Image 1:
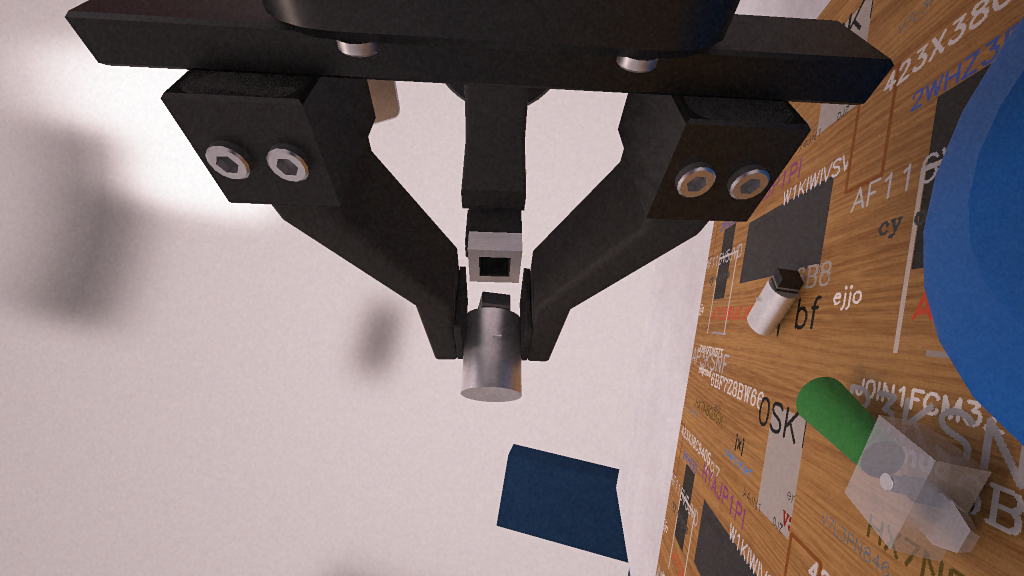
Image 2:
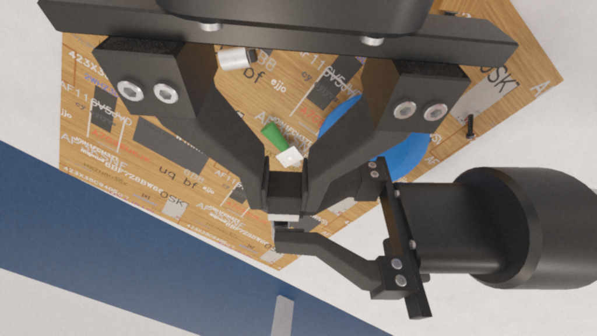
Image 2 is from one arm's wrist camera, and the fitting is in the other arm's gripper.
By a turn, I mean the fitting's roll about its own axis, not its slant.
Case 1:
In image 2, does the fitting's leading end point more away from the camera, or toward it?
toward
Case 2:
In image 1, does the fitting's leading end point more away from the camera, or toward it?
away
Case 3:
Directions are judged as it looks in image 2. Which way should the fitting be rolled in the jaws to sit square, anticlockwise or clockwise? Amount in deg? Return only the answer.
10 degrees clockwise
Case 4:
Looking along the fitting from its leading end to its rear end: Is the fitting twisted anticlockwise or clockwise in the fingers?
anticlockwise
